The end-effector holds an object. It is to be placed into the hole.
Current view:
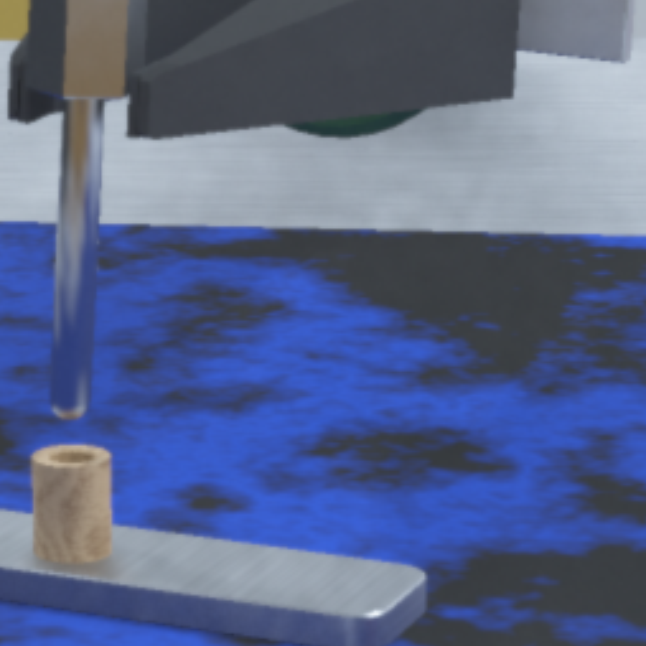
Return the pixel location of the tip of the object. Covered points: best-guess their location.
(69, 418)
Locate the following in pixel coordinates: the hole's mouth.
(71, 455)
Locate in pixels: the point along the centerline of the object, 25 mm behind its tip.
(75, 278)
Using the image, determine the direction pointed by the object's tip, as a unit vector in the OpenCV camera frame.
[-0.04, 0.99, 0.16]
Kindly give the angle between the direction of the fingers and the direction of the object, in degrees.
90
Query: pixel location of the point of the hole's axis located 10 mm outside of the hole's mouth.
(70, 399)
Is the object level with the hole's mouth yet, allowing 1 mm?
no
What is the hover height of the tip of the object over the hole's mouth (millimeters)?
6.5
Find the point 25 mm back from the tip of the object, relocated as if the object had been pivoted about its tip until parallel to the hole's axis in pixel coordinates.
(67, 277)
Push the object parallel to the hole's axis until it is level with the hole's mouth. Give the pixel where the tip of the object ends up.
(69, 454)
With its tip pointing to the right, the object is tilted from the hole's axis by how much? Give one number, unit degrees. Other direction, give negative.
-3
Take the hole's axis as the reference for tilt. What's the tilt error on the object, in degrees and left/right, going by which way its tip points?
3° left
